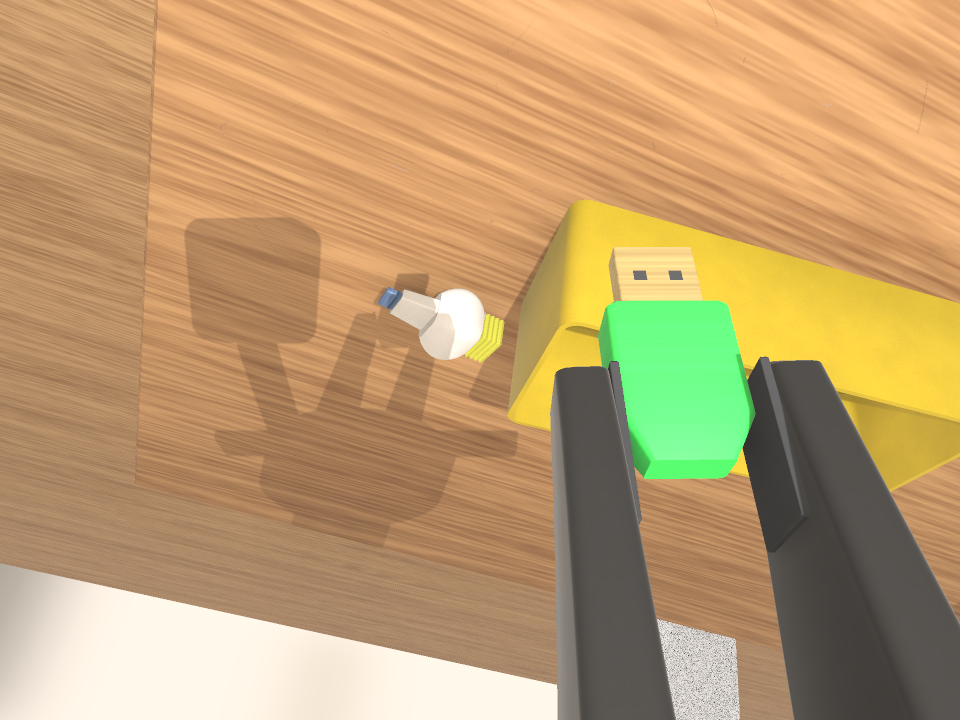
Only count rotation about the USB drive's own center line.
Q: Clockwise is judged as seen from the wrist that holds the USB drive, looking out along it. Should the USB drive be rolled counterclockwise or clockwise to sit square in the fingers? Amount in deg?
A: 2.3° counterclockwise
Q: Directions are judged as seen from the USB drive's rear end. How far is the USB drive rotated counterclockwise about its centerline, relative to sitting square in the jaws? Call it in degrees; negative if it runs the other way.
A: -2.3
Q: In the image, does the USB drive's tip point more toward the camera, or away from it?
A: Away
